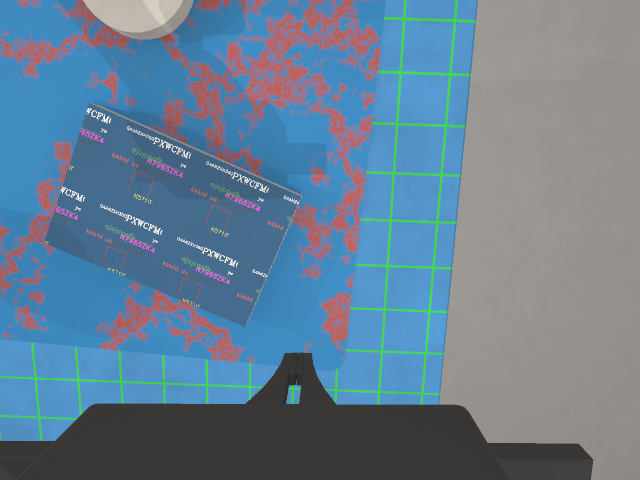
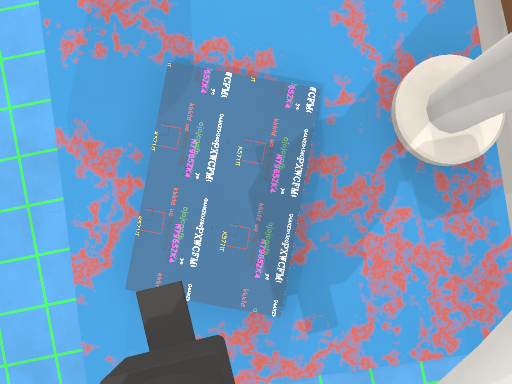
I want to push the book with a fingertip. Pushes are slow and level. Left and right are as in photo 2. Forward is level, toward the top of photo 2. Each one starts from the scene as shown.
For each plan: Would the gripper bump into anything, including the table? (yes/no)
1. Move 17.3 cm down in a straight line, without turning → no
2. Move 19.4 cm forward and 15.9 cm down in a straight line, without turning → no
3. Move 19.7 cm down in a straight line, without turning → no
